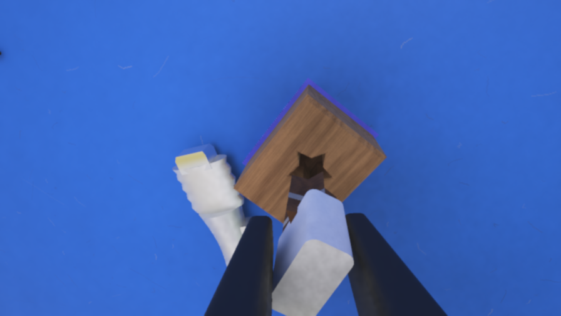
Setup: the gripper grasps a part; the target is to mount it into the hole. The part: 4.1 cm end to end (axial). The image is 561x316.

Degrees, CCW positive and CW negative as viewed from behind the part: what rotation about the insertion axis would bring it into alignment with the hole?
-11°
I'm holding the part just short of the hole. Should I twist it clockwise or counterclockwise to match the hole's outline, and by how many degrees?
Clockwise, 11 degrees.
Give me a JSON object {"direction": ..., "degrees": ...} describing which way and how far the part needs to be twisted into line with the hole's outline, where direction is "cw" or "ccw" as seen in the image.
{"direction": "cw", "degrees": 11}
